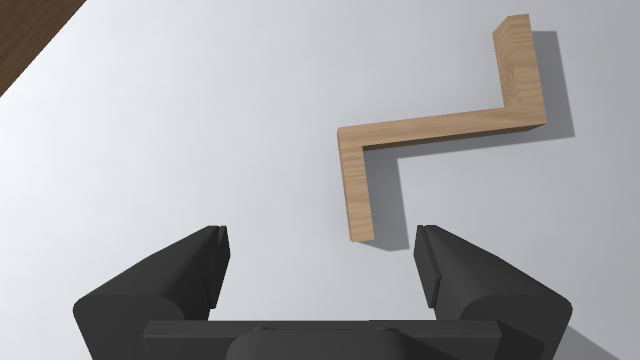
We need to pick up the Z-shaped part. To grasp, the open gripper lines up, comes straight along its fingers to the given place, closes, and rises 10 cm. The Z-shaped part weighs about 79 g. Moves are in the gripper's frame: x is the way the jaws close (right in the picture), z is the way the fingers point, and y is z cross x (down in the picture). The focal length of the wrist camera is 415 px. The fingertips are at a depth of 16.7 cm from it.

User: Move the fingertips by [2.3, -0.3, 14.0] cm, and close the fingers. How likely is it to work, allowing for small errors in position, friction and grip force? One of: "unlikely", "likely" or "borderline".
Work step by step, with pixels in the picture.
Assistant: Open fingertips: [301, 109] and [409, 108]
Their height above the table: 4.8 cm
Way in: clear.
Between the pads: nothing. They close 2.5 cm to the side of it.
Answer: unlikely
